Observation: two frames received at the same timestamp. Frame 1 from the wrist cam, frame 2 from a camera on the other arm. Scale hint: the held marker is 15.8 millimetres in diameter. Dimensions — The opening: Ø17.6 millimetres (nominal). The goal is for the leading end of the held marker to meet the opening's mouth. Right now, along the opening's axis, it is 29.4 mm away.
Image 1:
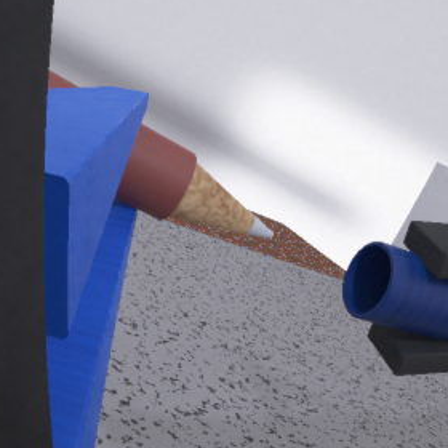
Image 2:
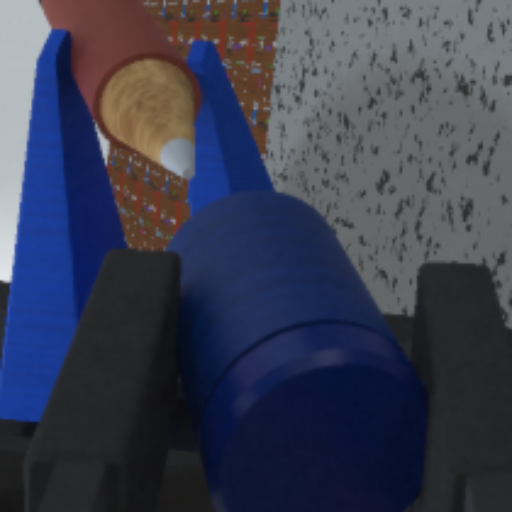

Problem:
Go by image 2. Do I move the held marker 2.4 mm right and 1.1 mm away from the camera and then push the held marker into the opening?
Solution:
No. Tilt the held marker's tail end 4° right and 5° away from the camera, pivoting on its leading end. Then make that move, and slide it straight in.
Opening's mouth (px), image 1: (366, 279)
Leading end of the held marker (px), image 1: (271, 235)
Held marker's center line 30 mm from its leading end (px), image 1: (154, 174)
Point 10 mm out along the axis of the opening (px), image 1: (334, 268)
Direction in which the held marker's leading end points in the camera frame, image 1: [0.79, 0.49, 0.37]
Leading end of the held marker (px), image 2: (188, 173)
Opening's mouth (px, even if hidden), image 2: (250, 274)
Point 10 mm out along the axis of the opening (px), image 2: (235, 236)
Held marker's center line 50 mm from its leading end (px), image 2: (114, 46)
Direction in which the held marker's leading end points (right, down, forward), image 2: [0.39, 0.33, -0.86]
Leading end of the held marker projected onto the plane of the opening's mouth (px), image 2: (226, 274)
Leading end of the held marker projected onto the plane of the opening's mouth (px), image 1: (371, 270)
